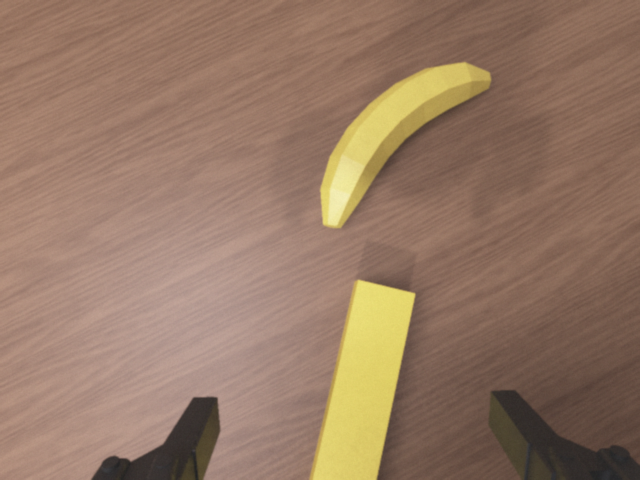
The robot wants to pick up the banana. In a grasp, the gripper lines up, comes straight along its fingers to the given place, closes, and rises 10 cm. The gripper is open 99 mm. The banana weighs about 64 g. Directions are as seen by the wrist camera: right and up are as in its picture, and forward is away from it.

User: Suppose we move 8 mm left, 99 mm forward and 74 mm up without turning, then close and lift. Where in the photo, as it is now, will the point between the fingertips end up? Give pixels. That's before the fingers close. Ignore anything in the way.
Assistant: [327, 221]

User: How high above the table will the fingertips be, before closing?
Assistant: 7 mm

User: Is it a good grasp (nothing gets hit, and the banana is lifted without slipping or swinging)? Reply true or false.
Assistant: false
